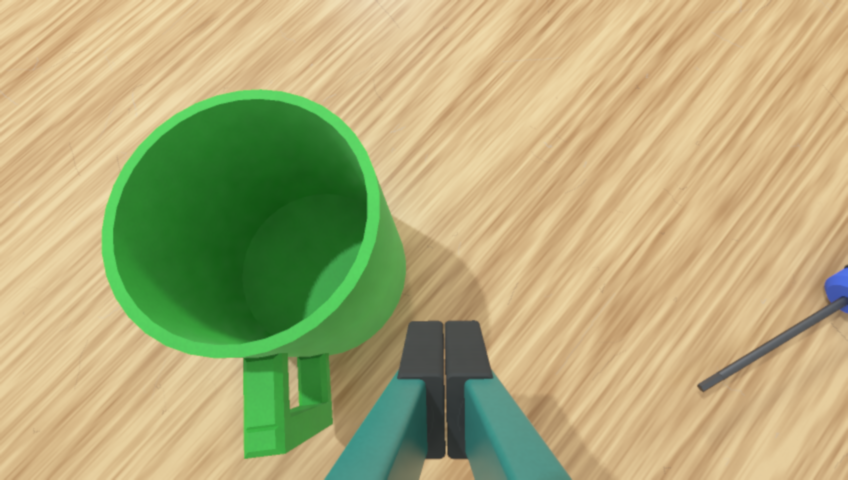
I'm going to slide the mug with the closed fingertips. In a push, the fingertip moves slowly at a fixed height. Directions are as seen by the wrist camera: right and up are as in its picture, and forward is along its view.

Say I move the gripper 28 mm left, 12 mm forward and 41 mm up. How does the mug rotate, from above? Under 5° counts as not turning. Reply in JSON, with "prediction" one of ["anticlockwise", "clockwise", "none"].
{"prediction": "anticlockwise"}

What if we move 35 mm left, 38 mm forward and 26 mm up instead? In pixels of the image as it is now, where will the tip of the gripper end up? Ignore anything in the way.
(348, 256)

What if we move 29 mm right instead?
(544, 353)

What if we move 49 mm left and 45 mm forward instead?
(315, 322)
